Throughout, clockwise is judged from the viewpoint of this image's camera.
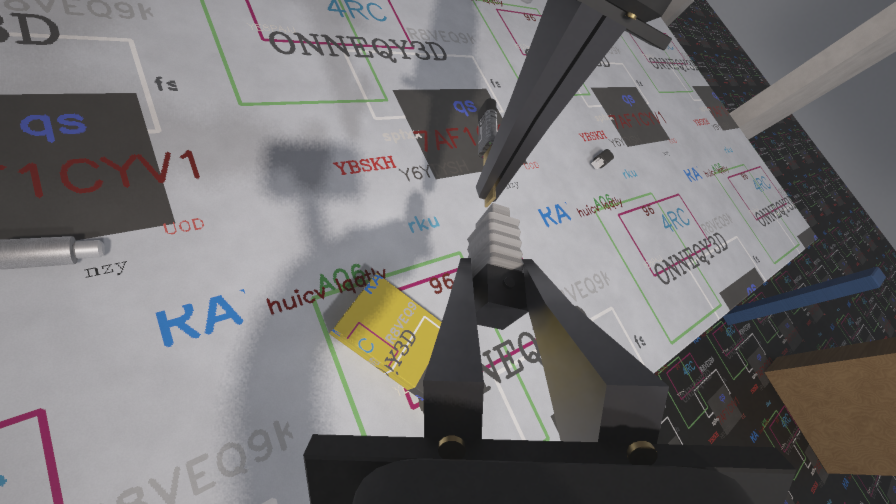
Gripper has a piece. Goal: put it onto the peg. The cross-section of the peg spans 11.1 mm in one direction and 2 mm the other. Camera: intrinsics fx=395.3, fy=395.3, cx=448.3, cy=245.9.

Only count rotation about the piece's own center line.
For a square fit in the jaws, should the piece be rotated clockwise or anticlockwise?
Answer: anticlockwise

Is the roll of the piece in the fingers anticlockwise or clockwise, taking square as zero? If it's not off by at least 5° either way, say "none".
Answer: clockwise

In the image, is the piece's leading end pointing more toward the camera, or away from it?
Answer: away
